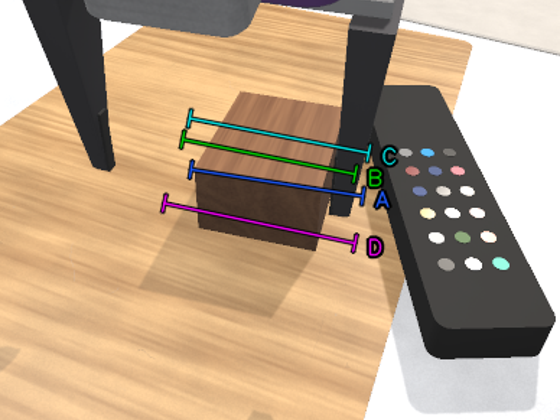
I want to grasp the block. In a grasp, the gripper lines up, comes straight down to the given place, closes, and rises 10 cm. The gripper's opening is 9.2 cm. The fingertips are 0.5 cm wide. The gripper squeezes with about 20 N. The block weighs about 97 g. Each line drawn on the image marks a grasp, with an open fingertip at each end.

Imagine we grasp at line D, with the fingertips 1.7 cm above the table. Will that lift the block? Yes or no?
No
